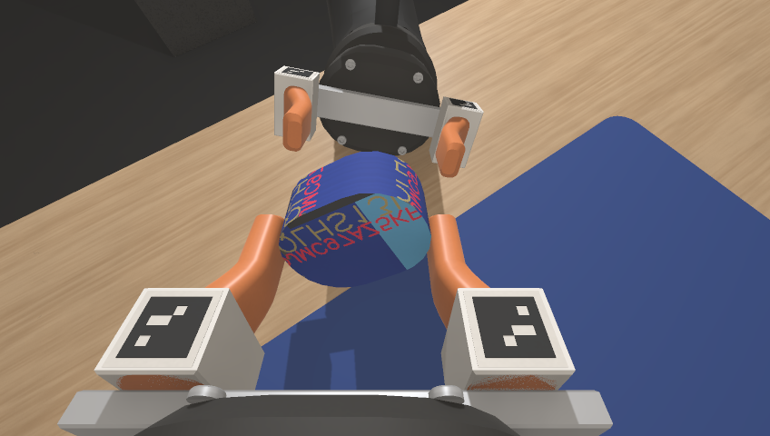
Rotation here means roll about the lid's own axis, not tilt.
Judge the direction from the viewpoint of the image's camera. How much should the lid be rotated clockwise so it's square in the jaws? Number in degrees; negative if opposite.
27

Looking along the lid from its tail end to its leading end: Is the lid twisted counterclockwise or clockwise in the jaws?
Counterclockwise

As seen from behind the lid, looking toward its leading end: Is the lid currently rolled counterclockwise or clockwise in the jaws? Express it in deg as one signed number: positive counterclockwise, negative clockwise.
27

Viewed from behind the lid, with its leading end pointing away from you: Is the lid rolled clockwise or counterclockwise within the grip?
Counterclockwise

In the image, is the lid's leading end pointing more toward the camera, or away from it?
Away
